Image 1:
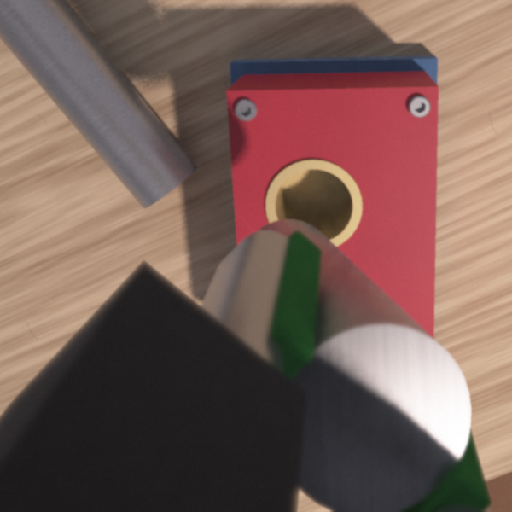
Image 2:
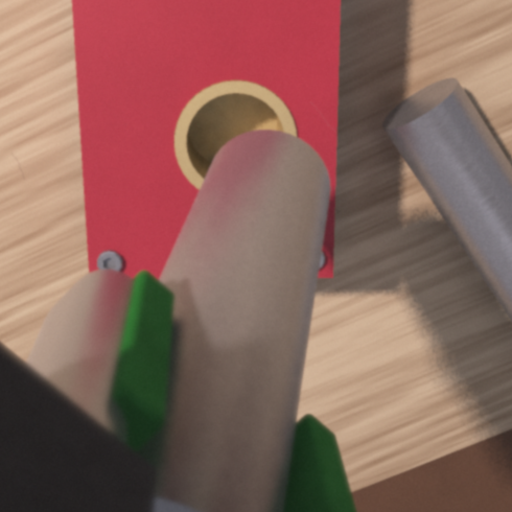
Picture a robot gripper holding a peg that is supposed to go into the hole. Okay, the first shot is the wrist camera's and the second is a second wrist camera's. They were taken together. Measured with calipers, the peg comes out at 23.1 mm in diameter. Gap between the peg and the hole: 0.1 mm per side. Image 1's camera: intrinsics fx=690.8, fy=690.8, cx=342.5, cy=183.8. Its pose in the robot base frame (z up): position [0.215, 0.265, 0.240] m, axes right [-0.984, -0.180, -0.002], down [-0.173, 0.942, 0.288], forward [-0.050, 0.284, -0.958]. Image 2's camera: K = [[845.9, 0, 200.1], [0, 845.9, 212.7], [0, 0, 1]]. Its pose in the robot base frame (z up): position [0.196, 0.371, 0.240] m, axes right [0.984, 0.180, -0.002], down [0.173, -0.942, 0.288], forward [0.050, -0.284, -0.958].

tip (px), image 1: (287, 266)
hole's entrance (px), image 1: (314, 206)
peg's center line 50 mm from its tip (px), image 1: (322, 327)
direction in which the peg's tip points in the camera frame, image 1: [-0.20, -0.09, 0.98]
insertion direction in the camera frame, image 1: [0.00, -0.29, 0.96]
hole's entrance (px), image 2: (235, 142)
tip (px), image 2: (268, 186)
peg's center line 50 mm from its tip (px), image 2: (220, 347)
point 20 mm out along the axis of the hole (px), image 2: (239, 161)
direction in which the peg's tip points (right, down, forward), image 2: [0.20, -0.47, 0.86]
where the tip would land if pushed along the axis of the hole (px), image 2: (254, 139)
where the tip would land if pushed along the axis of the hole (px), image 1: (299, 208)

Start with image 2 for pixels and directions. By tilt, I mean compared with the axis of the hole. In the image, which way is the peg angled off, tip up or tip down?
Tip up

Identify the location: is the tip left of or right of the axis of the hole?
right

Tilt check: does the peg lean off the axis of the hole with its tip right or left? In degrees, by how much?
right, 11°

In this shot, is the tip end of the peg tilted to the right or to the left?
It's tilted to the right.

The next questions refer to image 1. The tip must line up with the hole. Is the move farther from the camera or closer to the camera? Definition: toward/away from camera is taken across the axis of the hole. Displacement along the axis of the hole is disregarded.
closer

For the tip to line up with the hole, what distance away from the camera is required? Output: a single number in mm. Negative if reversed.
-1

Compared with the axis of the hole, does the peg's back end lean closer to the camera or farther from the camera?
closer

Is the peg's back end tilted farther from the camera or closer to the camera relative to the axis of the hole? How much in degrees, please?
closer, 13°
